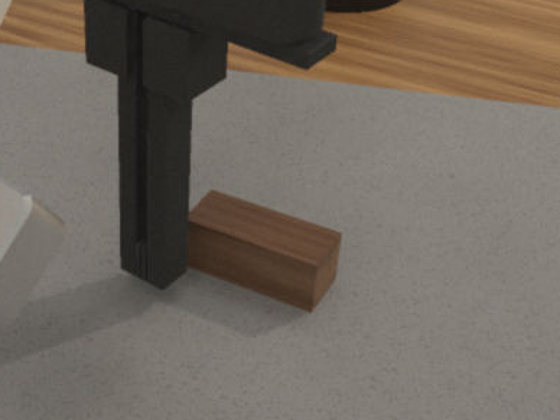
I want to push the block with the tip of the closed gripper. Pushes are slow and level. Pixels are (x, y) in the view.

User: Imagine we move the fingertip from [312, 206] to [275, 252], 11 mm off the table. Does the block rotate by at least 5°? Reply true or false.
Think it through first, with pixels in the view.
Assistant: In the view, it goes mostly down.
The center of mass is at [260, 249].
The push's line passes right of the center of mass.
Pushing down, right of the center of mass, turns it clockwise.
Answer: true
